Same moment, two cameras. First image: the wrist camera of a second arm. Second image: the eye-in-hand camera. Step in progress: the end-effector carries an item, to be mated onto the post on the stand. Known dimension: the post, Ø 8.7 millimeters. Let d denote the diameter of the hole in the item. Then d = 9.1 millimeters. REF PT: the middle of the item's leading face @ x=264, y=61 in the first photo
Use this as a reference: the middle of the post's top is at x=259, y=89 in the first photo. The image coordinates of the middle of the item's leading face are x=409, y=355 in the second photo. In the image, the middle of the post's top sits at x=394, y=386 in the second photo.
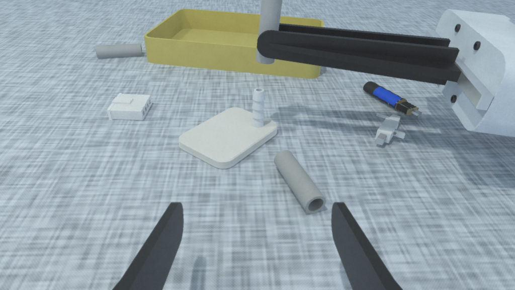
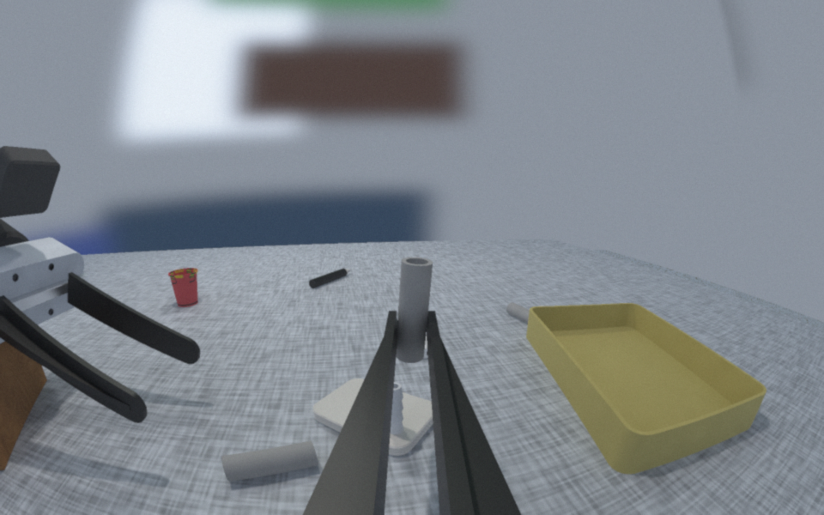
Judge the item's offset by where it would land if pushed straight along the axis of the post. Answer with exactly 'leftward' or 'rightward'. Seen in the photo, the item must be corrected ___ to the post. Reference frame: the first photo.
leftward
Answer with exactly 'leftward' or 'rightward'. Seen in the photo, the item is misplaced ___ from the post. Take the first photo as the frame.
rightward
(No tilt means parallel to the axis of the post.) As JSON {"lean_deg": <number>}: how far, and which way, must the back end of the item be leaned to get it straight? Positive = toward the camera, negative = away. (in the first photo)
{"lean_deg": 3}
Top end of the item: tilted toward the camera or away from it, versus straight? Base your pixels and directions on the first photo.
Away
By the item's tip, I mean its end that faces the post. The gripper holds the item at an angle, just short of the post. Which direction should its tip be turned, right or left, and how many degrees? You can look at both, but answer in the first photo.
Right, 4 degrees
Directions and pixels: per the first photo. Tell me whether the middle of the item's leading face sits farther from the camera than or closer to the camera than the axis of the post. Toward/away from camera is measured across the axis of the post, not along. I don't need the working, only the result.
farther
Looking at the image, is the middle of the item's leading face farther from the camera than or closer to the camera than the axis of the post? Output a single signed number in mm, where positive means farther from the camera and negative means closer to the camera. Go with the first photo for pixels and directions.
+7.1
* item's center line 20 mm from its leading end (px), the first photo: x=268, y=30
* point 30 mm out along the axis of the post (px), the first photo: x=260, y=46
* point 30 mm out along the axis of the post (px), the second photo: x=393, y=329
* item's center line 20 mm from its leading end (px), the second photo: x=412, y=316
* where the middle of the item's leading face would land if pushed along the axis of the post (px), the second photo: x=409, y=388
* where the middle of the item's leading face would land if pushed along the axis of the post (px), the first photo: x=263, y=85
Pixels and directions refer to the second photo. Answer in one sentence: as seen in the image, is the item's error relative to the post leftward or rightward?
Its error is rightward.
